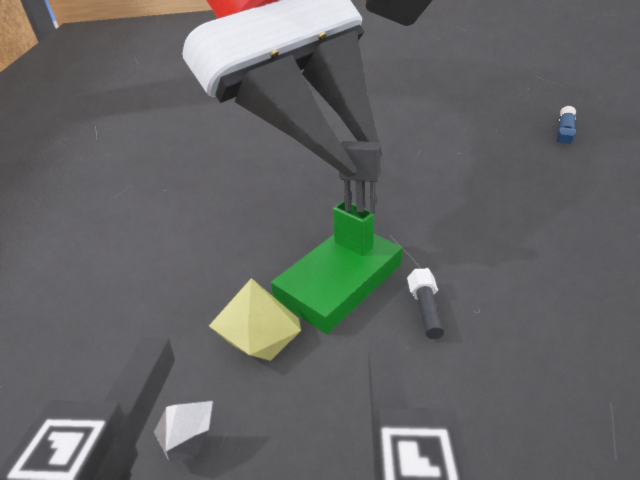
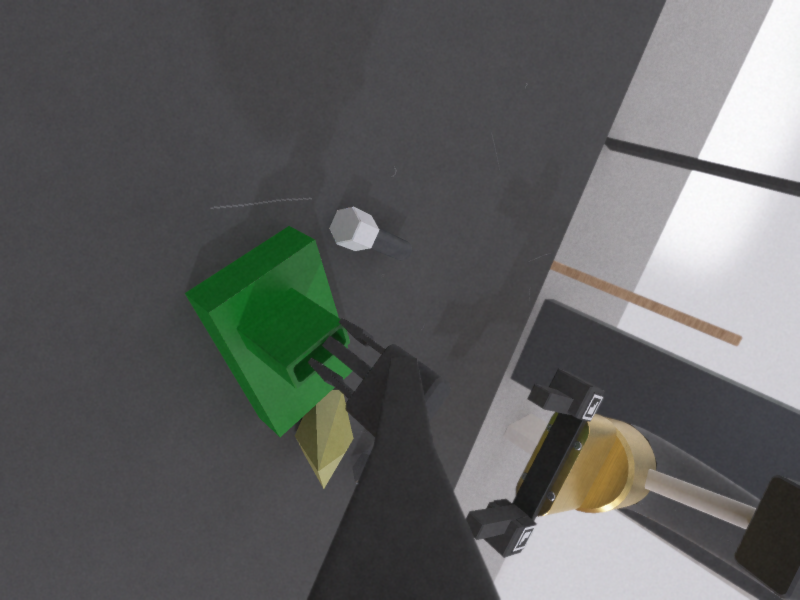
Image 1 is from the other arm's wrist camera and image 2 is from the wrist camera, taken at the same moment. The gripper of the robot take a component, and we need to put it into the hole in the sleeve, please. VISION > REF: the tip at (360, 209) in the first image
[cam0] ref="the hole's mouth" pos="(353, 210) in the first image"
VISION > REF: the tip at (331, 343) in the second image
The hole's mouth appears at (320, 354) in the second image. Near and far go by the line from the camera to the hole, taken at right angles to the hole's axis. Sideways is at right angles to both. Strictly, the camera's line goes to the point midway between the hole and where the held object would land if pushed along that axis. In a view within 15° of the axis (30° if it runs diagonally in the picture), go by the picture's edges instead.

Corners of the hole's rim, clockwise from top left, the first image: (336, 207), (344, 201), (371, 212), (362, 219)
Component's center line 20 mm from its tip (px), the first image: (360, 180)
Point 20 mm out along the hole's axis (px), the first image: (353, 181)
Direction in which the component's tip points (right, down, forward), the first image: [0.08, 0.83, 0.55]
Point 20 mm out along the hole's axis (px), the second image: (364, 386)
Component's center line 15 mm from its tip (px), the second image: (360, 367)
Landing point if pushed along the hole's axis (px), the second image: (329, 342)
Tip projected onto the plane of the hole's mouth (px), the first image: (360, 211)
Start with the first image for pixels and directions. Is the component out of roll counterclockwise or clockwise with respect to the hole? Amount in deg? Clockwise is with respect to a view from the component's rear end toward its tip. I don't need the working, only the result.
24.4° counterclockwise
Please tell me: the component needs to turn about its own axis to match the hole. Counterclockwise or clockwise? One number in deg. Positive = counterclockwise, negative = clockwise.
-24.4
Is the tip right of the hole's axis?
Yes
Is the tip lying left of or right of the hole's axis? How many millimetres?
4.6 mm right
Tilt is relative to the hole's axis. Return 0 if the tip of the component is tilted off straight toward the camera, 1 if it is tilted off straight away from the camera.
0
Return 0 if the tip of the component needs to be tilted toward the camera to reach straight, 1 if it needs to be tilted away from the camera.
1
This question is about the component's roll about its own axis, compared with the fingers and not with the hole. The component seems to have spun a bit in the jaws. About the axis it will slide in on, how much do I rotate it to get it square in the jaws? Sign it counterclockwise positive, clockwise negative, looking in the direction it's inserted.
-31.0°
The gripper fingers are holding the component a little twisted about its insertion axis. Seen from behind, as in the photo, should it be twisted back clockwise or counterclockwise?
Clockwise
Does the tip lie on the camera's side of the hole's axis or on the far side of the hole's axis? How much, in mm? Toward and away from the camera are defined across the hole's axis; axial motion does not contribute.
1.1 mm to the camera's side
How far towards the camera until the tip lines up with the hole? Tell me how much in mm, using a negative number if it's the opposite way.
-1.1
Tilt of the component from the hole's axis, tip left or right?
Right
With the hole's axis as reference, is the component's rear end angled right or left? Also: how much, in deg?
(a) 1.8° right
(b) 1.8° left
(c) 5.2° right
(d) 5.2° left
b
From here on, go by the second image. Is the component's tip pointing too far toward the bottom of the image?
No
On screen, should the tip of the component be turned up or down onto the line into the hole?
down
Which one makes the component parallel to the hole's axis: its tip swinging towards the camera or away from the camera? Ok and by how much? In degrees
4.6° towards
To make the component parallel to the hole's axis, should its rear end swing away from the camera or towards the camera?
Away
